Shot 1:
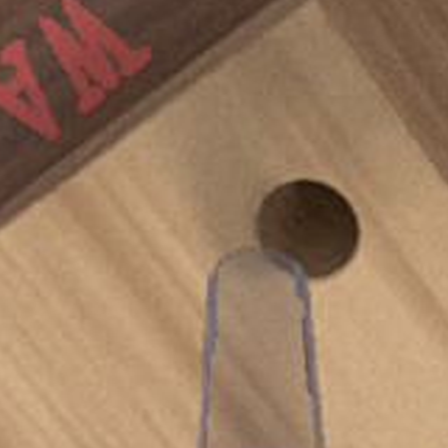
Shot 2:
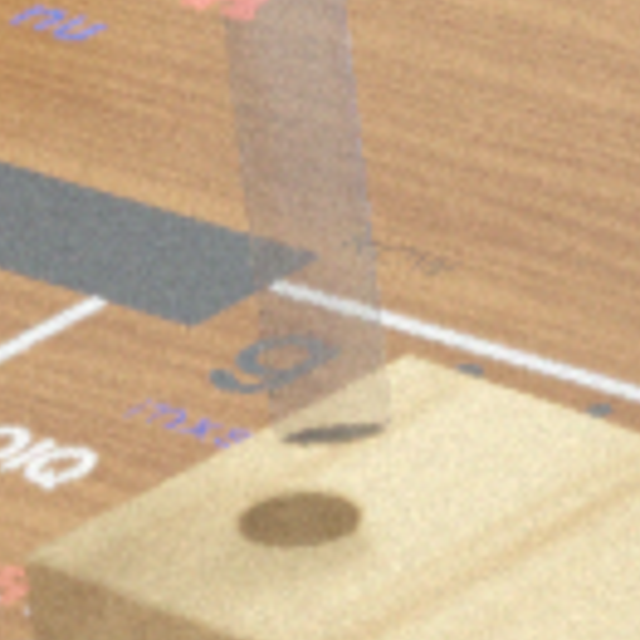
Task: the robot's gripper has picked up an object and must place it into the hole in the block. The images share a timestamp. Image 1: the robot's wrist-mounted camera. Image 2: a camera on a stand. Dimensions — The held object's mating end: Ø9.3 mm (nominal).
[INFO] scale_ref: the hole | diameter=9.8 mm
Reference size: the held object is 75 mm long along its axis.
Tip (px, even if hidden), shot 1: (257, 290)
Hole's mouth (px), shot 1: (306, 231)
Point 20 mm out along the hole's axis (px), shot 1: (250, 320)
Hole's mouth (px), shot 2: (299, 516)
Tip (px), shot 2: (333, 434)
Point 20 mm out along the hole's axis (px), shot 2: (279, 280)
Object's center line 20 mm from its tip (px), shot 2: (303, 176)
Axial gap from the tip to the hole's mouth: 8 mm
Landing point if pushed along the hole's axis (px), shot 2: (341, 526)
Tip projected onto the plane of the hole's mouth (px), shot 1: (278, 257)
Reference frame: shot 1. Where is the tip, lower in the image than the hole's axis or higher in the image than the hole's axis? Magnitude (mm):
Lower, 3 mm
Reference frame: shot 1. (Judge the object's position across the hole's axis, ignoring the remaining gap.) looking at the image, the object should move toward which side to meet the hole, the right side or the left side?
the right side
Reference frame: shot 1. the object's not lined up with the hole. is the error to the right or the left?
to the left
